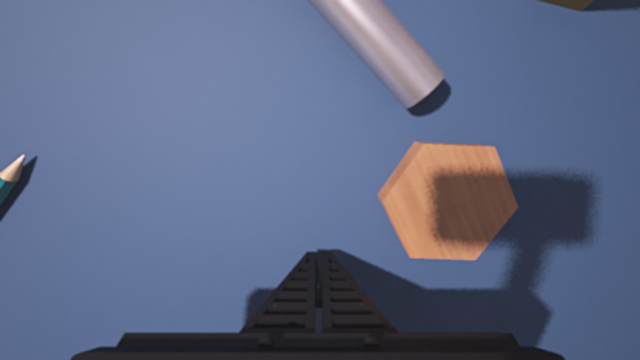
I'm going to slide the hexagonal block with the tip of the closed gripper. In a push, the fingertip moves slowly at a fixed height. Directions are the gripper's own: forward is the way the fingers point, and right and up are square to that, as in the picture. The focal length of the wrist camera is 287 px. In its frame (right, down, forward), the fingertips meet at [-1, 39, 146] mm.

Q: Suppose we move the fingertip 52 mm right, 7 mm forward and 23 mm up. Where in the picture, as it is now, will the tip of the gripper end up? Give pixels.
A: [424, 211]

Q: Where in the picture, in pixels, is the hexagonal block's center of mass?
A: [445, 200]

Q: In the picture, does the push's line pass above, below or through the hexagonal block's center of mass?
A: Through it

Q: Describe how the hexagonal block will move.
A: It slides along with almost no turn.
